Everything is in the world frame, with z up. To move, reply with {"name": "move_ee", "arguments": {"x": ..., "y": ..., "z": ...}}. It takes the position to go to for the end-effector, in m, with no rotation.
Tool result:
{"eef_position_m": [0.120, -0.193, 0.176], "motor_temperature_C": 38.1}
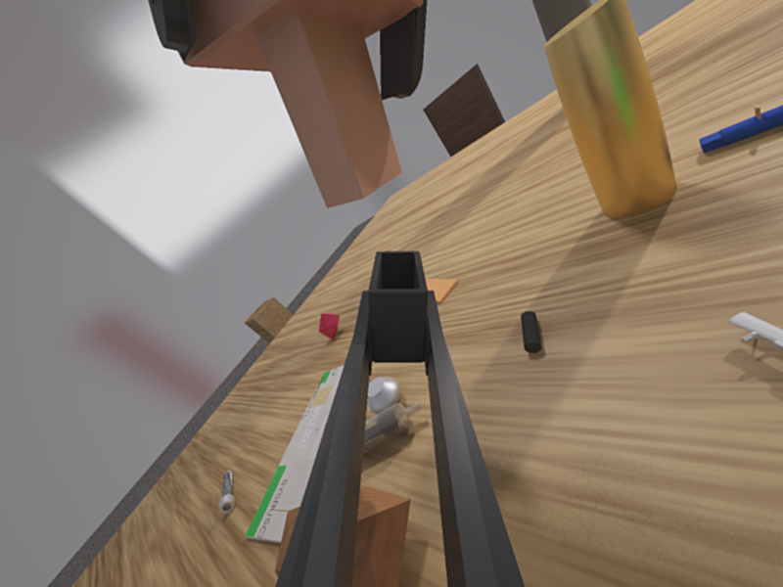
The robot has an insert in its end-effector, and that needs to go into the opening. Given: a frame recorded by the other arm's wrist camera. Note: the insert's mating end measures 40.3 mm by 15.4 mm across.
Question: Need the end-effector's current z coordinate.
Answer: 0.176
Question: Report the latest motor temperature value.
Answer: 38.1 C
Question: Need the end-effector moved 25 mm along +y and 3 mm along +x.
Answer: {"name": "move_ee", "arguments": {"x": 0.123, "y": -0.168, "z": 0.176}}
